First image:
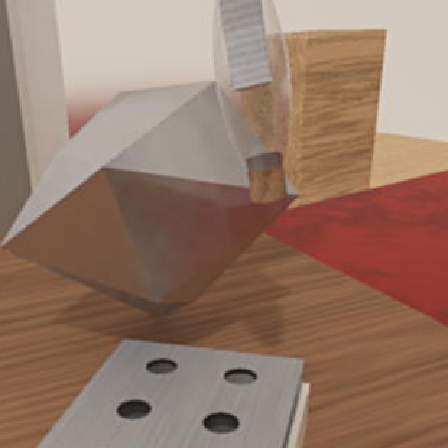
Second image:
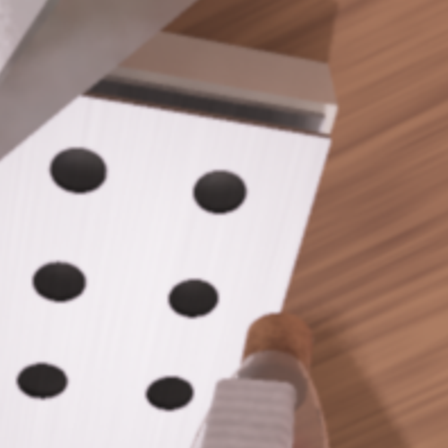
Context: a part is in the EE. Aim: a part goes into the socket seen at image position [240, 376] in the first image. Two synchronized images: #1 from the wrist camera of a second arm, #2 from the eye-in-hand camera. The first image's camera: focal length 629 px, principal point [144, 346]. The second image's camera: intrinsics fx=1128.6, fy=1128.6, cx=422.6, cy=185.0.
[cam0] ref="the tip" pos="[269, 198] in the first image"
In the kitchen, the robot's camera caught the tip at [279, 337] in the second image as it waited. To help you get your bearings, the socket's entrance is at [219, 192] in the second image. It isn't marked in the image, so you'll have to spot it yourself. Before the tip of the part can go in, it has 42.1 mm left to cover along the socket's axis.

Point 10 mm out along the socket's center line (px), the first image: [241, 340]
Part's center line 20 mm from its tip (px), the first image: [256, 105]
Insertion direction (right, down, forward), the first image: [0.05, 0.88, 0.47]
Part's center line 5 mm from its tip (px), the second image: [275, 365]
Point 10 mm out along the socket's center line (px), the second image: [221, 231]
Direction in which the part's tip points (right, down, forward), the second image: [-0.01, -0.53, 0.85]
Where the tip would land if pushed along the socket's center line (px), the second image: [259, 149]
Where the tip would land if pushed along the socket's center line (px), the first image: [263, 361]
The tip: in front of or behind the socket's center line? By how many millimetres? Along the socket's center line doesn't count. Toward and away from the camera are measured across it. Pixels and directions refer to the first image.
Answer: Behind, 8 mm
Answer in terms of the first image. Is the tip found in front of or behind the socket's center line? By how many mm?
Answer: Behind, 8 mm
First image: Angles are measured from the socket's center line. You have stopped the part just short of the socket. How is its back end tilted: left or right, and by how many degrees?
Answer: Left, 10°
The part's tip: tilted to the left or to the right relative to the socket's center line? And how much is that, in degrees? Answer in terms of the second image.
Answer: Right, 10°
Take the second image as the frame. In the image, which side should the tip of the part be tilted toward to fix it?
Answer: Left
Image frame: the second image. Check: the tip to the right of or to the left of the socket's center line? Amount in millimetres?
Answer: Right, 6 mm
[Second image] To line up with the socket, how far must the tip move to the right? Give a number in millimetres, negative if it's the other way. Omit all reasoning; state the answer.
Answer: -6
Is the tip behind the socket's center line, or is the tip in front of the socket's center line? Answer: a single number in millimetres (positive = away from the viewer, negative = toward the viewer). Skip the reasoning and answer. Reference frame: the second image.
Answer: -7
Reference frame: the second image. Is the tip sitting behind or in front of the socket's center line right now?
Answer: In front
